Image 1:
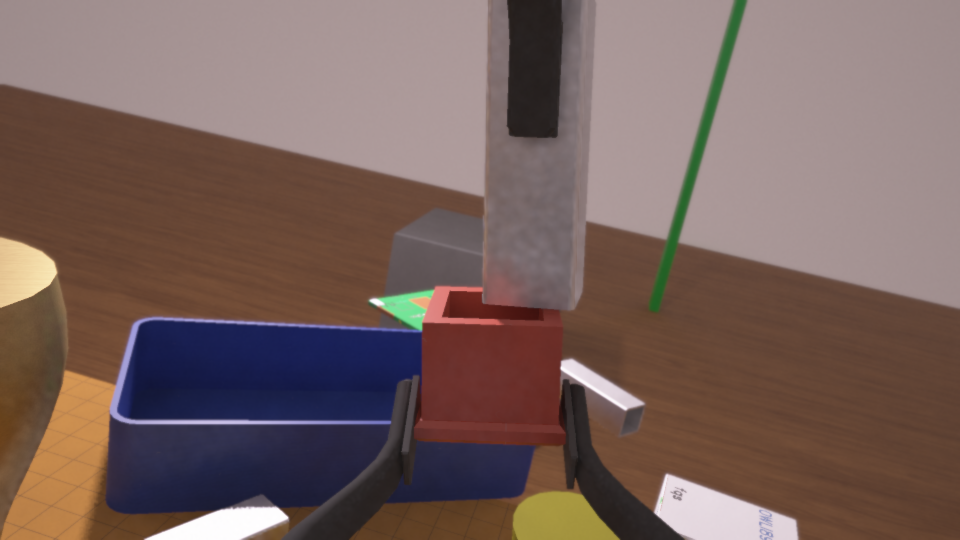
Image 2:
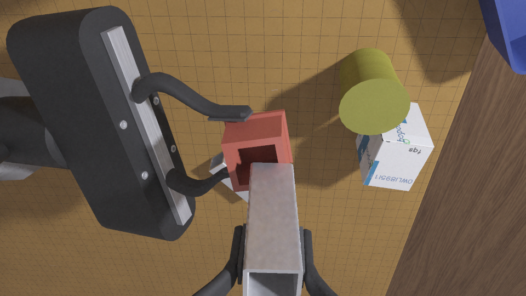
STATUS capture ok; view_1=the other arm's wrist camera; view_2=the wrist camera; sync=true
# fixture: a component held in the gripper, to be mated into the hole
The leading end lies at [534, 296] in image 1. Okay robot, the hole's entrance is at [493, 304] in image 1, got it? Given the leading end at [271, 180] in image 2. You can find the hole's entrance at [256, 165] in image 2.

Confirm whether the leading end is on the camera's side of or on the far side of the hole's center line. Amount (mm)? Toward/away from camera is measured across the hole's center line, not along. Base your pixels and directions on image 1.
6 mm to the far side

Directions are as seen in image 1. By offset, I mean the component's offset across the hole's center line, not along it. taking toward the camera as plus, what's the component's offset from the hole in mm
-6 mm

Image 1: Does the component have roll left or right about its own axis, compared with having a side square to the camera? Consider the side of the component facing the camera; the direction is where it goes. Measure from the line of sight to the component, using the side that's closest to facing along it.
left

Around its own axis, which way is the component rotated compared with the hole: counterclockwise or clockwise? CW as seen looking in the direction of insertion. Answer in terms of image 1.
clockwise

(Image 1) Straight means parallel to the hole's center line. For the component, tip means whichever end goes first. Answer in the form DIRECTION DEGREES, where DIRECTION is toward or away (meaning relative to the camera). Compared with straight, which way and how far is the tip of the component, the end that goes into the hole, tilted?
toward 2

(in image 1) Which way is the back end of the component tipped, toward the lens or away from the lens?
Away from the lens

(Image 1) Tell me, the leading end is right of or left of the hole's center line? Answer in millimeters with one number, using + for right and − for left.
+9

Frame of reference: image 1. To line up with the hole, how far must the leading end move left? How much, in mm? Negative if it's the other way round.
+9
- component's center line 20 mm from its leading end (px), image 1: [537, 207]
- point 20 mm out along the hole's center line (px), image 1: [496, 213]
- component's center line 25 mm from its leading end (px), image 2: [271, 214]
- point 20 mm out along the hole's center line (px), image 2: [253, 192]
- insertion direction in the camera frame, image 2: [0.05, -0.53, 0.85]
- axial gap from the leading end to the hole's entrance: 1 mm
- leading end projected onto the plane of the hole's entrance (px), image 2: [271, 179]
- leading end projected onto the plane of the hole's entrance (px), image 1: [534, 299]

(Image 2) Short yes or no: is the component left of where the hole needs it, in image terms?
No

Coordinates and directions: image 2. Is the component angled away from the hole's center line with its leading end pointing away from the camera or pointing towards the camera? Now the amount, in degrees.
1° away
